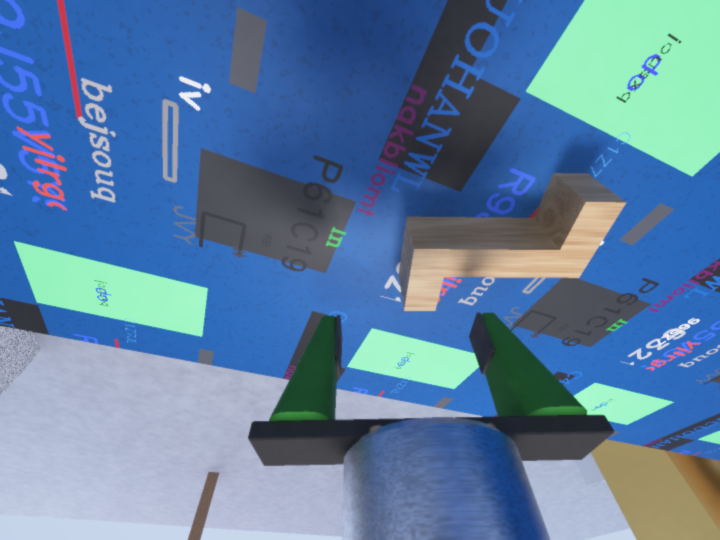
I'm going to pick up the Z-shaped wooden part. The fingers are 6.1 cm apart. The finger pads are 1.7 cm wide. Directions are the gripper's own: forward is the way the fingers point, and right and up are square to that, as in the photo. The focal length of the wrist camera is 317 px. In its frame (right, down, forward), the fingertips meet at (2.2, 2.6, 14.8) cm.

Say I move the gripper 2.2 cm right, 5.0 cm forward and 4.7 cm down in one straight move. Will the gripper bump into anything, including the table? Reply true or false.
false

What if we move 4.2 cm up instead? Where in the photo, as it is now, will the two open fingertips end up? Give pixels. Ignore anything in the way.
(335, 256) and (495, 253)

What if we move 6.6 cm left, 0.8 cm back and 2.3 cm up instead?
(172, 309) and (325, 306)

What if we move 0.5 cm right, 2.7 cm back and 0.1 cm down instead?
(352, 380) and (503, 377)

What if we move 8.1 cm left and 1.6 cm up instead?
(151, 306) and (292, 303)

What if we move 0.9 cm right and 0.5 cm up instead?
(361, 319) and (495, 317)

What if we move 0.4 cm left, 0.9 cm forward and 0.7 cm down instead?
(334, 321) and (455, 319)

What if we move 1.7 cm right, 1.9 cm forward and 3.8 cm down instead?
(374, 342) and (478, 340)
